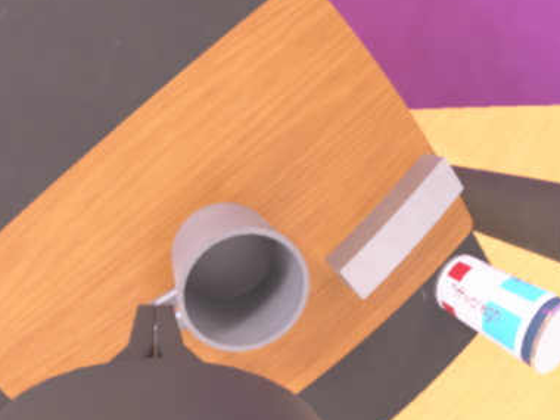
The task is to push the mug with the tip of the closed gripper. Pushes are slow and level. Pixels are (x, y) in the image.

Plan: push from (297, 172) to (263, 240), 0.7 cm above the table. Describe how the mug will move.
It slides, and turns clockwise by about 10° (seen from above).

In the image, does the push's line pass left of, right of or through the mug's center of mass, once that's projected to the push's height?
Right of it

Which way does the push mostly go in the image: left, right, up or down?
down
